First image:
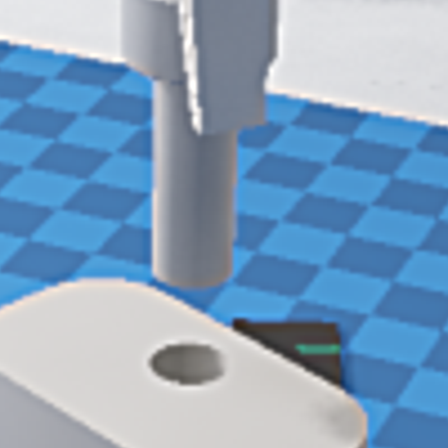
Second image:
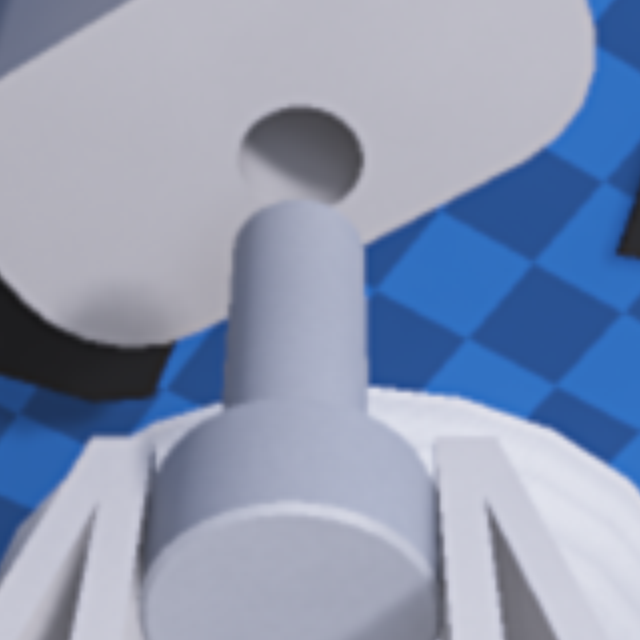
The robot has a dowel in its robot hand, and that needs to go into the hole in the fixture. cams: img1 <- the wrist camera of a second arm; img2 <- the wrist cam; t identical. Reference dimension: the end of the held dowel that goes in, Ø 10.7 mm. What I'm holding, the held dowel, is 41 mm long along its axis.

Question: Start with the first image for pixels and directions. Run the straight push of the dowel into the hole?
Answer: Yes. It's lined up and straight, so push it straight in.
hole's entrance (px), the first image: (189, 363)
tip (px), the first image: (192, 269)
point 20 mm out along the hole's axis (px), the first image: (193, 231)
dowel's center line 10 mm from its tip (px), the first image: (194, 200)
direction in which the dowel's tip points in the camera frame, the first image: [-0.02, 0.81, 0.59]
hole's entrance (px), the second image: (300, 160)
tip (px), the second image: (298, 254)
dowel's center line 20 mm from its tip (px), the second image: (295, 411)
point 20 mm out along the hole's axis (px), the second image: (297, 294)
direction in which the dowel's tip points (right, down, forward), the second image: [0.00, -0.58, 0.81]
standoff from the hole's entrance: 14 mm
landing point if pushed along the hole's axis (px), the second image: (300, 160)
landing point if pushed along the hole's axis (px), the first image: (189, 363)
